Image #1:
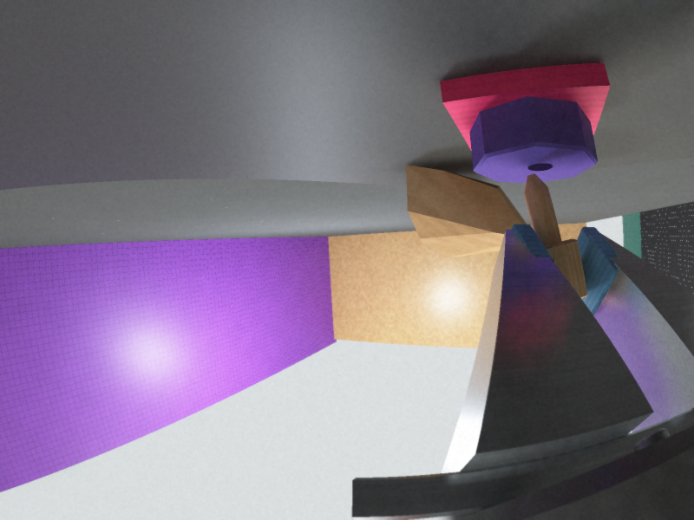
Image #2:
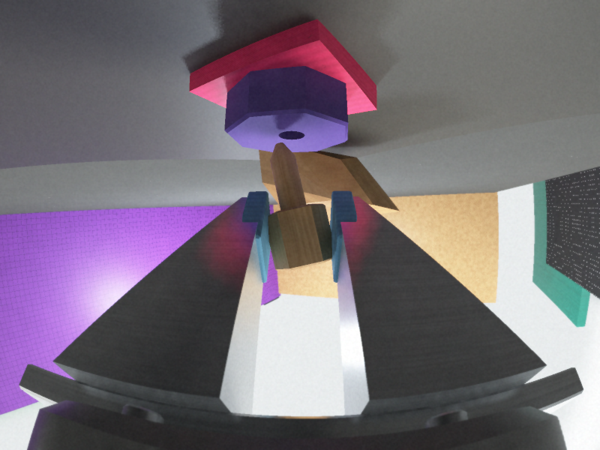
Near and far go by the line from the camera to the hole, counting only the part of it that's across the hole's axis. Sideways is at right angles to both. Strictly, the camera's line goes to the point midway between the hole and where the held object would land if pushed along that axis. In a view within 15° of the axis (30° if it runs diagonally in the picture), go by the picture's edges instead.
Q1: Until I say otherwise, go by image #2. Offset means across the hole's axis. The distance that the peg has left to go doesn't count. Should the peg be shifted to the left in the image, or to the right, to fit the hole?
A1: It should be shifted to the right.
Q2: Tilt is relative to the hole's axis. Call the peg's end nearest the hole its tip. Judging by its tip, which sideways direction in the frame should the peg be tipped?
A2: Right
